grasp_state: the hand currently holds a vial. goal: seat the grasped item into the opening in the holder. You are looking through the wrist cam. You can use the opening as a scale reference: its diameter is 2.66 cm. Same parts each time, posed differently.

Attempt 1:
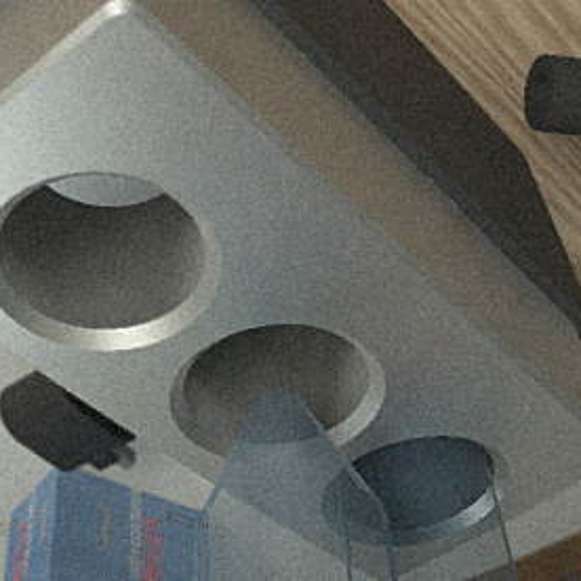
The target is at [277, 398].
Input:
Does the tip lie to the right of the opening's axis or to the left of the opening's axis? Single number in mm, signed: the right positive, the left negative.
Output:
0
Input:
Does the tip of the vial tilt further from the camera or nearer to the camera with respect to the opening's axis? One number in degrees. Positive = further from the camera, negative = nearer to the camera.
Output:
0
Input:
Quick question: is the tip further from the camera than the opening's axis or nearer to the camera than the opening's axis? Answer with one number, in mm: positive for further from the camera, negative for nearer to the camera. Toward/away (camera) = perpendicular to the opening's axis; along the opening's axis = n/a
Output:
1
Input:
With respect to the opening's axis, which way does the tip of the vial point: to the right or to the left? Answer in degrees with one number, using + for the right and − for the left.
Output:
0
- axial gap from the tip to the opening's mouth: 0 mm

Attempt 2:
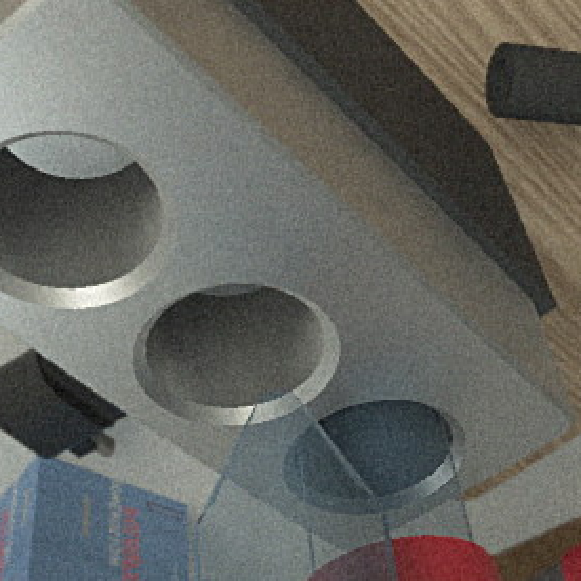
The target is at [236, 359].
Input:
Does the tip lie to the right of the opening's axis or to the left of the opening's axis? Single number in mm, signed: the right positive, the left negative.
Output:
5
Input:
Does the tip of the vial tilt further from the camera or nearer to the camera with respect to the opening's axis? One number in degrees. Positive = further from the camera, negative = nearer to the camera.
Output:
-1
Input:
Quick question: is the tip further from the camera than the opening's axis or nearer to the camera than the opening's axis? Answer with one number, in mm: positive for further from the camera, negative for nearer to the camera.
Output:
1
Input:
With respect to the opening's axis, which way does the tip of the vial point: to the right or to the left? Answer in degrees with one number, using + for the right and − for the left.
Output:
0
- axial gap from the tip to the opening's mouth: 9 mm

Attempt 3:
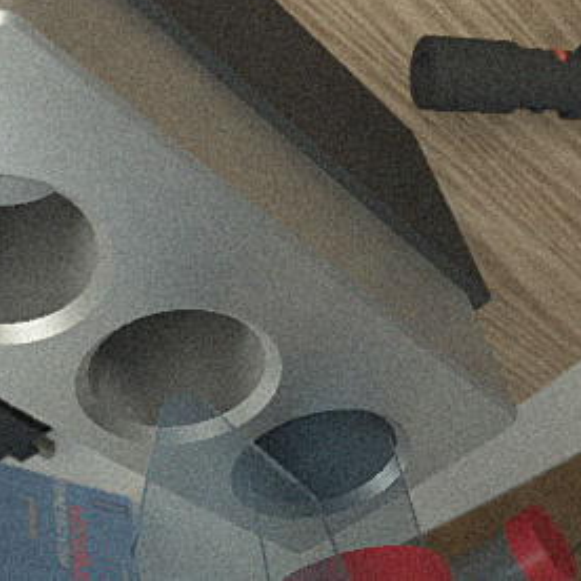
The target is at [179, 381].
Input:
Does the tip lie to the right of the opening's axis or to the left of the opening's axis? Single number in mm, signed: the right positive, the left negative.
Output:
0
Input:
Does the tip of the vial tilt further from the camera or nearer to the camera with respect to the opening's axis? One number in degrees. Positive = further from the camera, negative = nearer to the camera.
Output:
-2
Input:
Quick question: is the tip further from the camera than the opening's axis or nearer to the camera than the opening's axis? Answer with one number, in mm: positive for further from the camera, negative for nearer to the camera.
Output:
-4
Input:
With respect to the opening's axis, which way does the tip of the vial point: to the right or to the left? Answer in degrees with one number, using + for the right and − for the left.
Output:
-8
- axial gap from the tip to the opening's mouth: 8 mm

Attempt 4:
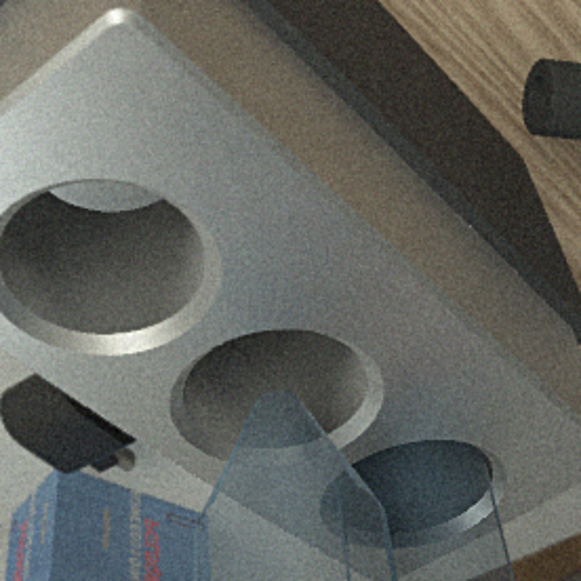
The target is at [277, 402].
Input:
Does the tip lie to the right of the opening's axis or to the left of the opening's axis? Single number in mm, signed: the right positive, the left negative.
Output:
0
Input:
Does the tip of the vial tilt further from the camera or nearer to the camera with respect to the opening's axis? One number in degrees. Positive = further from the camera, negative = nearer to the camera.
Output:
0
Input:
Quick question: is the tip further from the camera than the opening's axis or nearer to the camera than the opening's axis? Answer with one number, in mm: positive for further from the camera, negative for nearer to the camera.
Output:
0
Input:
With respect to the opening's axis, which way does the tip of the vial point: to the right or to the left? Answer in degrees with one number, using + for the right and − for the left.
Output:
0
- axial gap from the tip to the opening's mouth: 0 mm

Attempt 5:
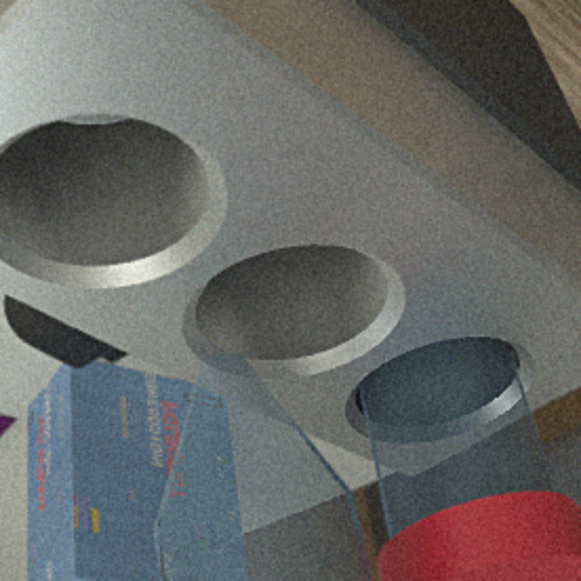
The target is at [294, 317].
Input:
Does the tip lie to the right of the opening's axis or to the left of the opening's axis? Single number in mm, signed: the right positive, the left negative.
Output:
-10
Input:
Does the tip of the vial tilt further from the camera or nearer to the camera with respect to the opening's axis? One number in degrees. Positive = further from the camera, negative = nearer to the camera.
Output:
-5
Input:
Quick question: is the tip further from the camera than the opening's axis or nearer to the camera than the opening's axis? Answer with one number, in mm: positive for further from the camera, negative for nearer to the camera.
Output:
2
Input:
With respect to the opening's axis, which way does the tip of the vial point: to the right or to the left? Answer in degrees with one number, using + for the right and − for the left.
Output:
-3
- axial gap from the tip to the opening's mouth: 5 mm

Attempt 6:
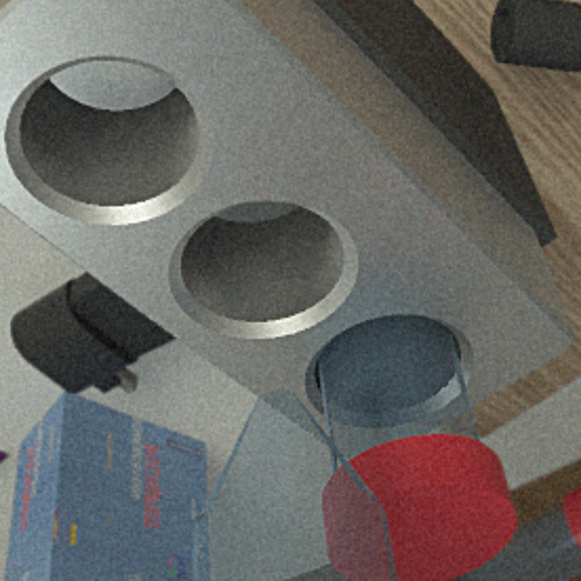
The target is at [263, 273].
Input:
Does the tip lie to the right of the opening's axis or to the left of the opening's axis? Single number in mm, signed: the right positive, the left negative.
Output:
0
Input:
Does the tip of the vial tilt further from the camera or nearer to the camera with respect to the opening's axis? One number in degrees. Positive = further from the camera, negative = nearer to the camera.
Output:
0
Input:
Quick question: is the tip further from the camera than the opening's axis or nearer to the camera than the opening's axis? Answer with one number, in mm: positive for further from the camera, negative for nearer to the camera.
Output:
0
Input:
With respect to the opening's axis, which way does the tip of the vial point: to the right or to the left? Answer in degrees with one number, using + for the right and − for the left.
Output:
0
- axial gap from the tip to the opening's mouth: 28 mm

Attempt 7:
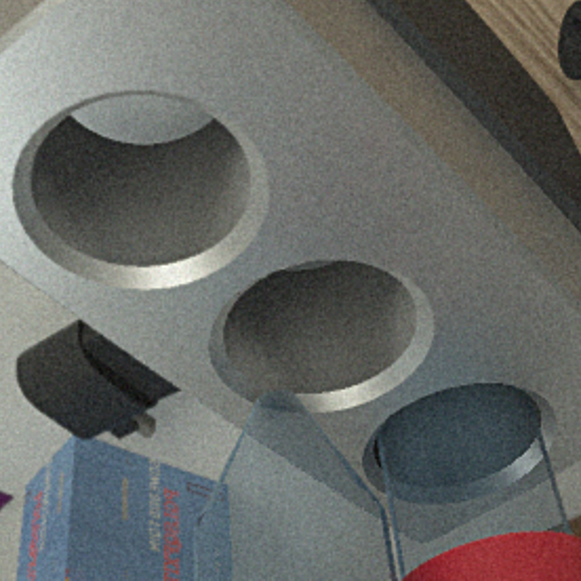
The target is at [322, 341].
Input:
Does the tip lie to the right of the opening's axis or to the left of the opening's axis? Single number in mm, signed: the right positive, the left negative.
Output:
-7
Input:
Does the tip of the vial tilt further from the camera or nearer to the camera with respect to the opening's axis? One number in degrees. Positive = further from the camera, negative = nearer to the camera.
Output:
1
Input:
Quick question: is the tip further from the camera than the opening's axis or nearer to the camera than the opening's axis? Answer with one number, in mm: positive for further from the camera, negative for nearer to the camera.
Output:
12
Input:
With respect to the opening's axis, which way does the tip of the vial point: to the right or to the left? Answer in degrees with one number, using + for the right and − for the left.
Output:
0
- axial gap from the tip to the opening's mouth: 0 mm

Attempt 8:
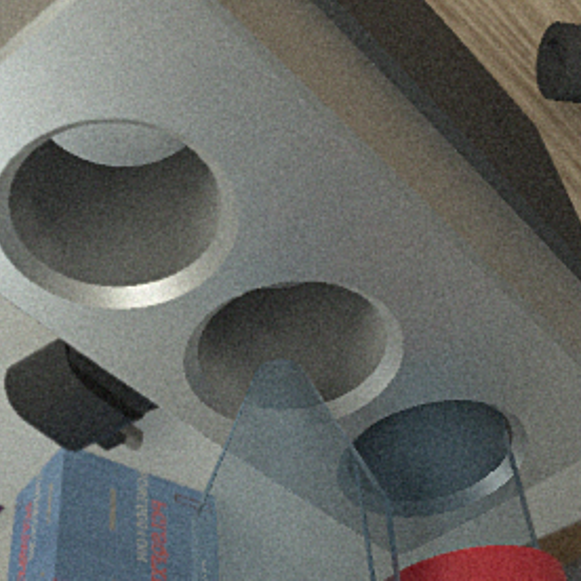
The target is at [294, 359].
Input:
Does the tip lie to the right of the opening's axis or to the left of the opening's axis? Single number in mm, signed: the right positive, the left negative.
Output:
-2
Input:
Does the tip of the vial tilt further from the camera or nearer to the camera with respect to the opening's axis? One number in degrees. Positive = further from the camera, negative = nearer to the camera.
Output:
-10
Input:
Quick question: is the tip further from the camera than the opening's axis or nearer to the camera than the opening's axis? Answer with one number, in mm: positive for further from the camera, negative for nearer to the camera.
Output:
-1
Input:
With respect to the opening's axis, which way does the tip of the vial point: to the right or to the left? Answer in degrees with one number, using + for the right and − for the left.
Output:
1
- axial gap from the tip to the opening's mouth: 2 mm
